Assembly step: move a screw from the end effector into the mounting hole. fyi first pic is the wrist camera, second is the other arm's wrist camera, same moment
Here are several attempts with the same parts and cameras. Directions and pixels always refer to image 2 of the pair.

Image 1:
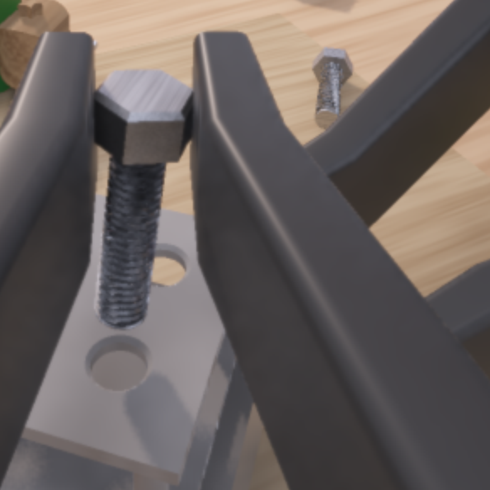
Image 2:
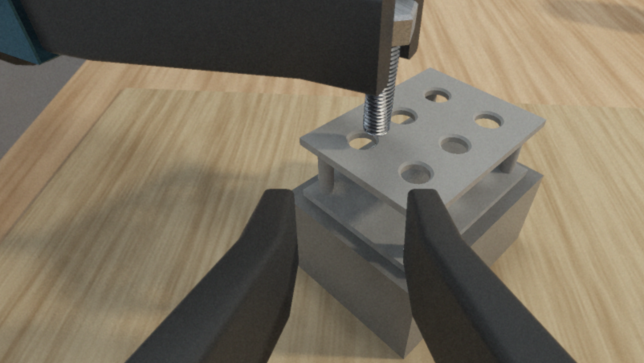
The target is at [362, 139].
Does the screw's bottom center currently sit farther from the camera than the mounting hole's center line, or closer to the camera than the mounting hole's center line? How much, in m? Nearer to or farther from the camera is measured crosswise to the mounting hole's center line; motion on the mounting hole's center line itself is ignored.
0.0018 m closer

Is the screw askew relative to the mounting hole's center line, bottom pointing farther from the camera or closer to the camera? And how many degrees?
7° farther

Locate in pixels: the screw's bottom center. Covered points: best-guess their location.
[376, 127]

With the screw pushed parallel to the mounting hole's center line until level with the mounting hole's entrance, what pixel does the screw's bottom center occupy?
[375, 143]

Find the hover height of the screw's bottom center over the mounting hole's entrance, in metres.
0.0058

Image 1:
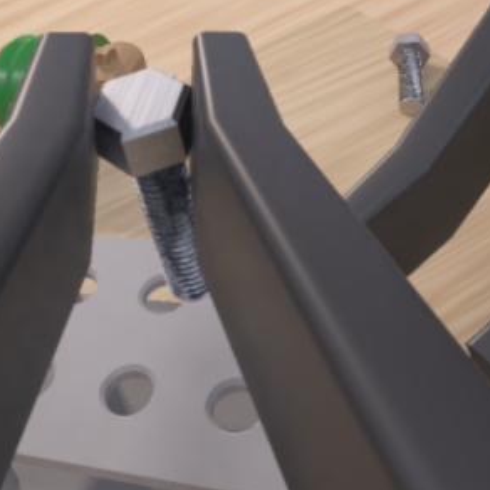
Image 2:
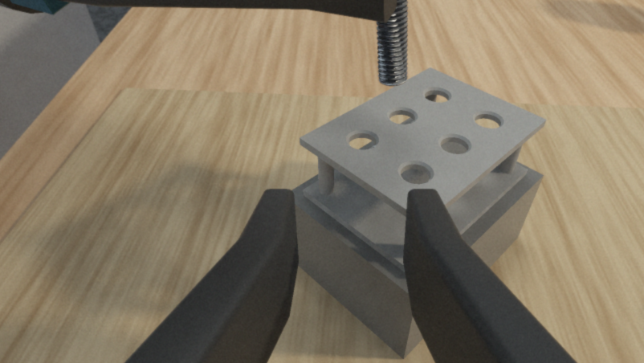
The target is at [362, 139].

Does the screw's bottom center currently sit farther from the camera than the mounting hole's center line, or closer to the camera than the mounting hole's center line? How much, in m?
0.0004 m closer

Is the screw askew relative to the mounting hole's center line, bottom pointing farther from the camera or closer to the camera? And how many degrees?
2° closer

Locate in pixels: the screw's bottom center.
[392, 79]

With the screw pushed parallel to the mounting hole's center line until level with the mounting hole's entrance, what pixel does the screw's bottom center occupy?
[387, 141]

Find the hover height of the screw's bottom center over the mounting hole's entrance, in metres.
0.0208

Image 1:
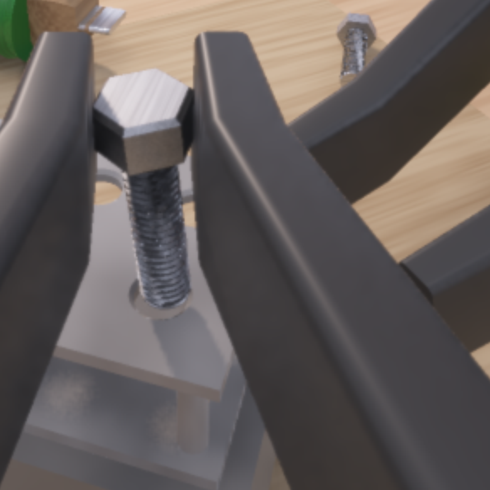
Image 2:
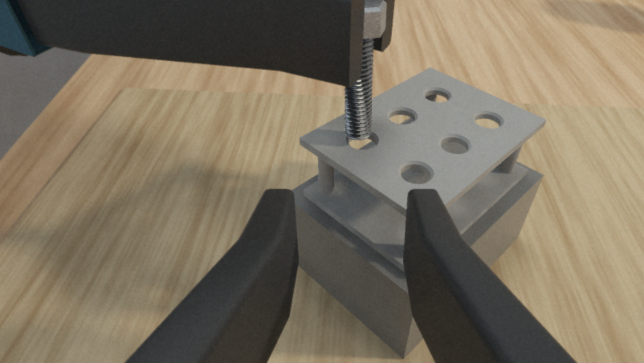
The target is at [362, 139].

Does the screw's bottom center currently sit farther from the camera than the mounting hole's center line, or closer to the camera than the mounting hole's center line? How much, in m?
0.0003 m closer

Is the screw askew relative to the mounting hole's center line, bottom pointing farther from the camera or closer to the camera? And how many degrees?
5° closer

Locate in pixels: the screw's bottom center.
[357, 133]

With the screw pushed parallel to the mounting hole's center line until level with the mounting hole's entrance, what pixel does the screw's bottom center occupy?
[357, 139]

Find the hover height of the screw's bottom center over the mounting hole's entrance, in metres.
0.0023

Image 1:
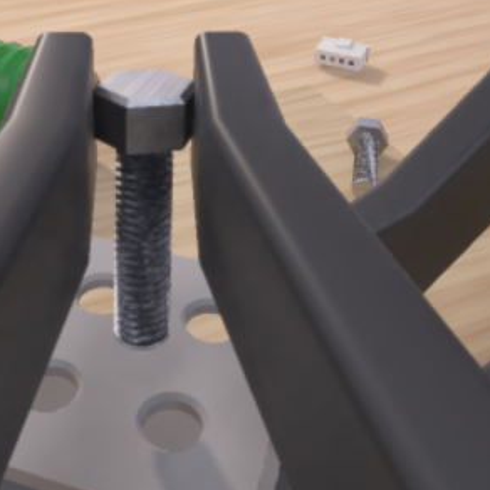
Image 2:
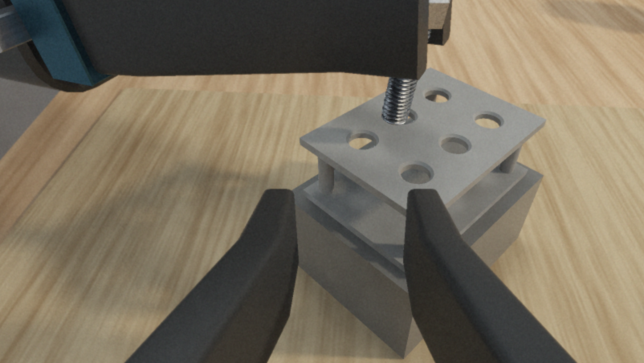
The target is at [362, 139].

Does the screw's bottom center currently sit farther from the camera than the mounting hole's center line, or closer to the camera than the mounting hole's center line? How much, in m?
0.0012 m farther

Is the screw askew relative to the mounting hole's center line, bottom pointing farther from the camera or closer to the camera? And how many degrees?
3° farther

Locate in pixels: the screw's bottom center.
[394, 117]

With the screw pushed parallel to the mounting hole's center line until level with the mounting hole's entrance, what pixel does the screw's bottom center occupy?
[391, 139]

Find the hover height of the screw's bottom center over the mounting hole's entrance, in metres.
0.0079

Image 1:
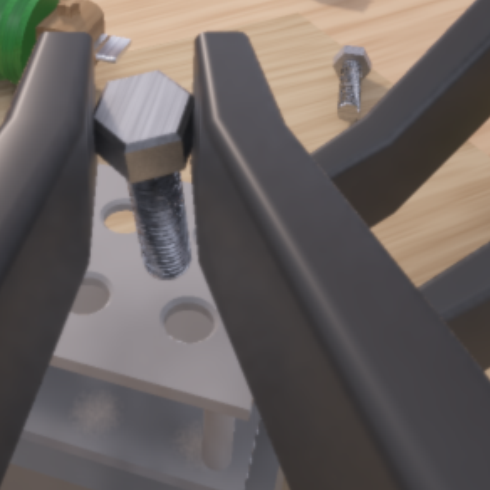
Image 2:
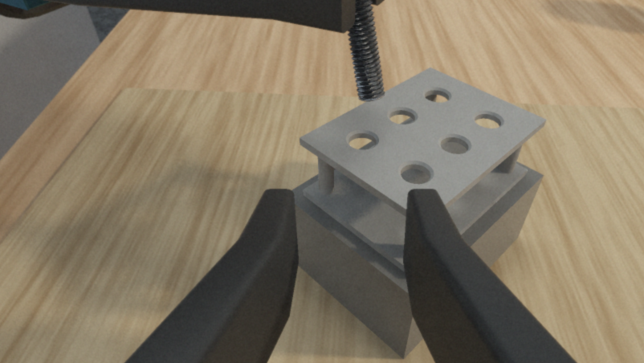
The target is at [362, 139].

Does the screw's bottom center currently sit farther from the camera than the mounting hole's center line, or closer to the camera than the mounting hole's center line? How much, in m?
0.0033 m farther

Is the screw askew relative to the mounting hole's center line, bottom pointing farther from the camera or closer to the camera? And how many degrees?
12° closer

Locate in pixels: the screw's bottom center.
[371, 96]

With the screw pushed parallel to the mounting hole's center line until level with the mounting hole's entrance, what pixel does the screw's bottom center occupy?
[369, 133]

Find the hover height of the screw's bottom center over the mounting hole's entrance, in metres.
0.0129

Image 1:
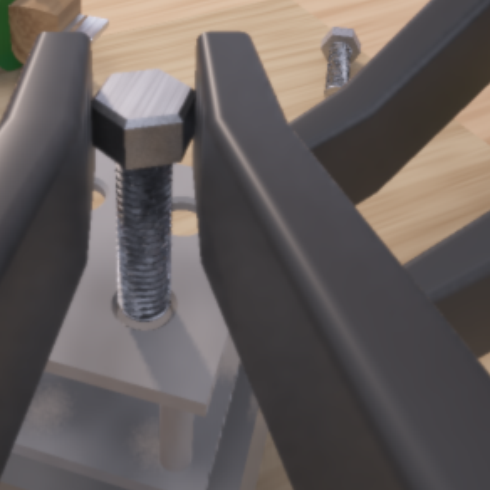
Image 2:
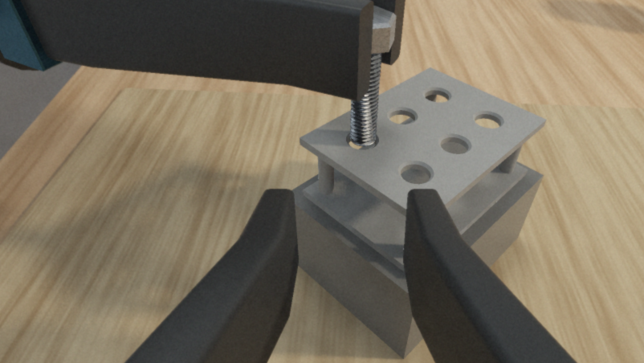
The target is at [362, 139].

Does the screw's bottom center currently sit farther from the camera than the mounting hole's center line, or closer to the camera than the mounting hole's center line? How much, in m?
0.0000 m

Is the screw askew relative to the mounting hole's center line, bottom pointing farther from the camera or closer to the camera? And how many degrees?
0°

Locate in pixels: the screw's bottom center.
[362, 139]

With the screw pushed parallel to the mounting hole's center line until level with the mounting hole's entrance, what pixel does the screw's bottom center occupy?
[362, 139]

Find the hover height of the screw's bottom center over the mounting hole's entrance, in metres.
0.0002
